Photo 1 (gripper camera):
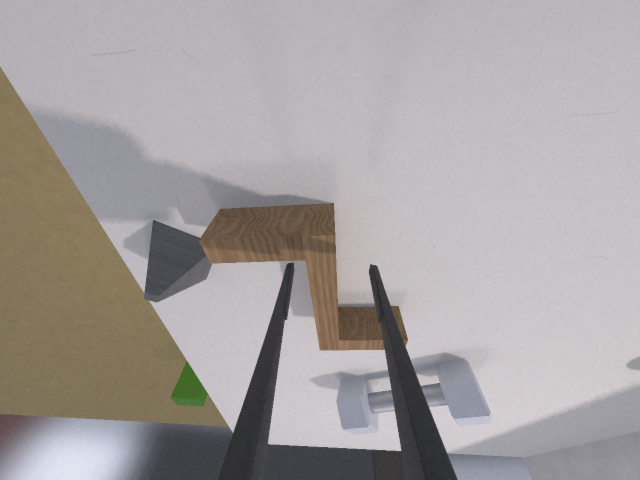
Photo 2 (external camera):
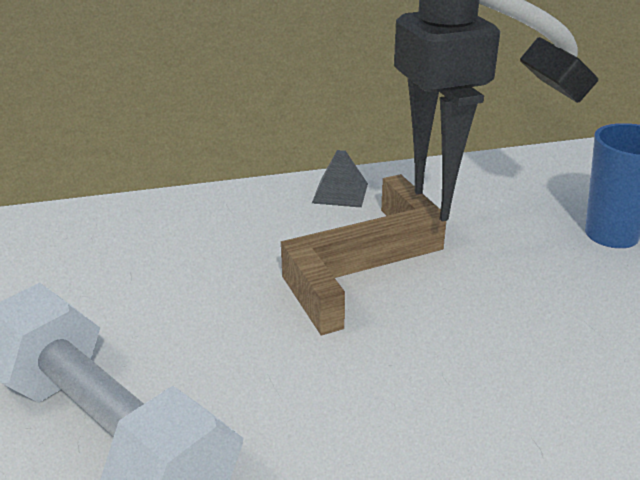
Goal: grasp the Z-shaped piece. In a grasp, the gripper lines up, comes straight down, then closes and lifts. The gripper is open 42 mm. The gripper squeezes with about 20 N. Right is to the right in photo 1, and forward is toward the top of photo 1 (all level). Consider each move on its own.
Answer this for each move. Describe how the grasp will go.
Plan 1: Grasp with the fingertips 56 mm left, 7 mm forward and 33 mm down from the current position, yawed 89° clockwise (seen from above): It's held firmly, and lifts cleanly.
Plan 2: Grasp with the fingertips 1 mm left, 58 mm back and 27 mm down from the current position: It's held firmly, and lifts cleanly.
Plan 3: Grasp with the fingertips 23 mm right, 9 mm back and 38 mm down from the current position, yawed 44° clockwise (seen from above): A finger hits the Z-shaped piece on the way in.
